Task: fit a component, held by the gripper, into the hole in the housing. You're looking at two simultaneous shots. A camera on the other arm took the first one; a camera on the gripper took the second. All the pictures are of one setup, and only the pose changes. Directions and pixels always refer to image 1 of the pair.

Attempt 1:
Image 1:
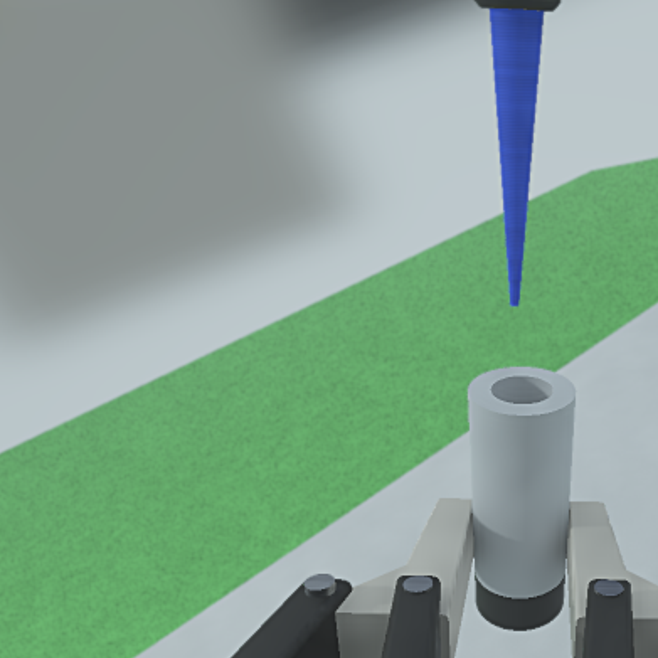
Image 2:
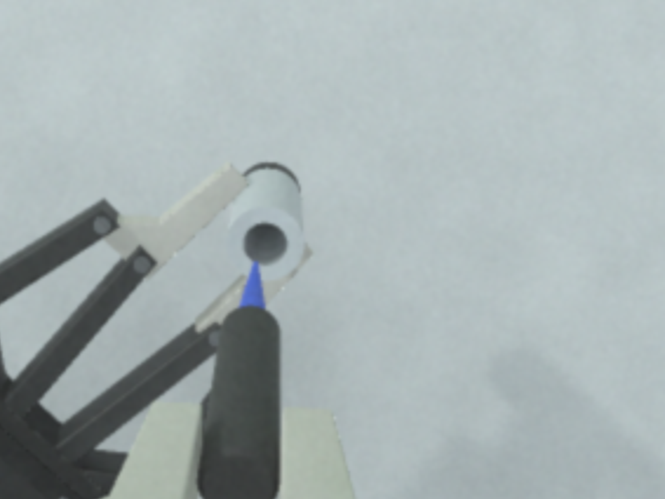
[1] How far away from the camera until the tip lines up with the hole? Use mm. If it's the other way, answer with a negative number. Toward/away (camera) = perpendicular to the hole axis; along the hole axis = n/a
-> 1

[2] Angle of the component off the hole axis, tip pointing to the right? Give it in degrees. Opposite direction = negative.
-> 0

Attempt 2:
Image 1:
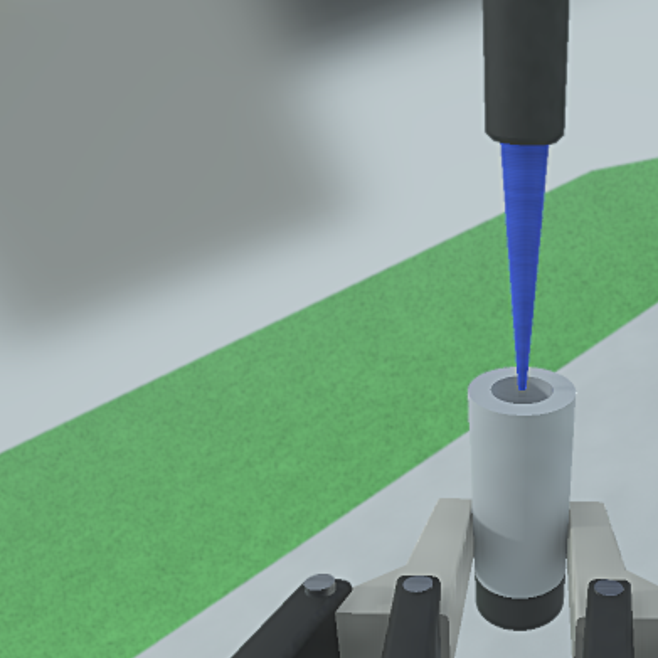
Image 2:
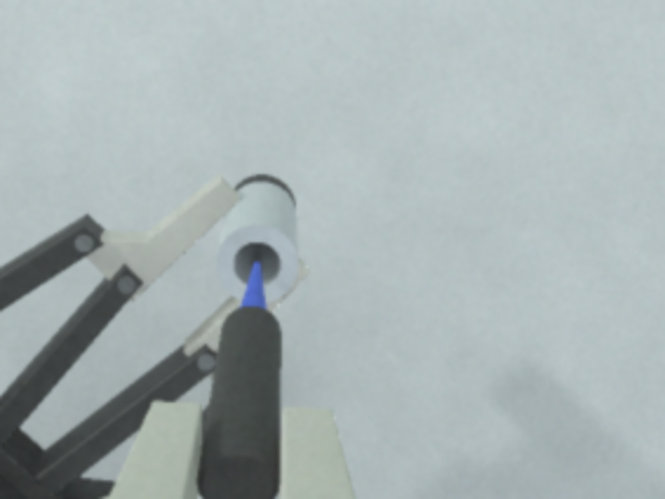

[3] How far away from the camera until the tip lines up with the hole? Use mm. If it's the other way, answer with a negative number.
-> 0

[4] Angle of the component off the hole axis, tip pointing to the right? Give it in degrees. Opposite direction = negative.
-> 0

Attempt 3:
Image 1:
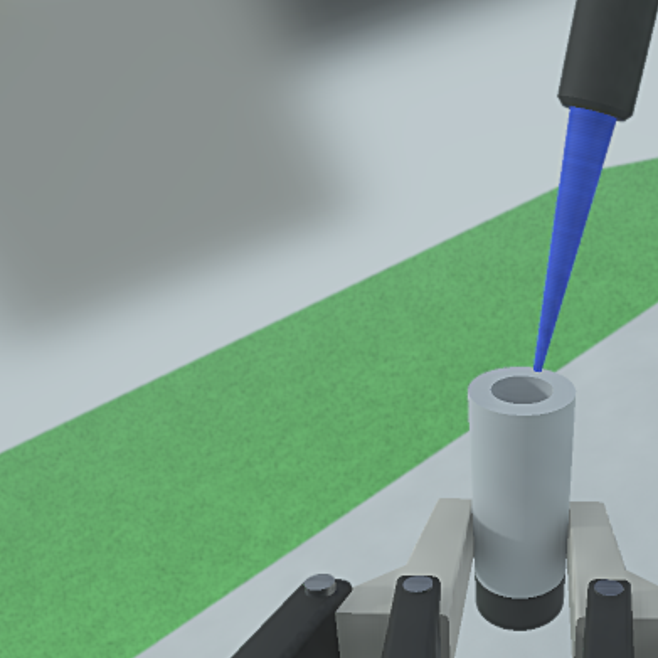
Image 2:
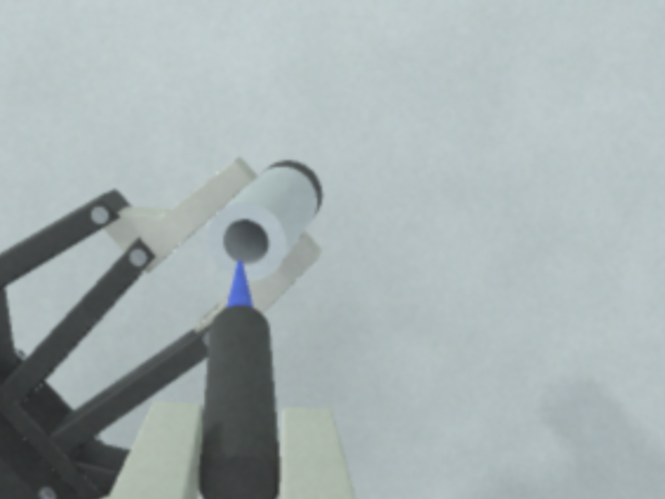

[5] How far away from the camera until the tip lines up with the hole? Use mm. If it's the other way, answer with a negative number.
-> 3

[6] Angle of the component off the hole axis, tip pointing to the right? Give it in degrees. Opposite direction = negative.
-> -11
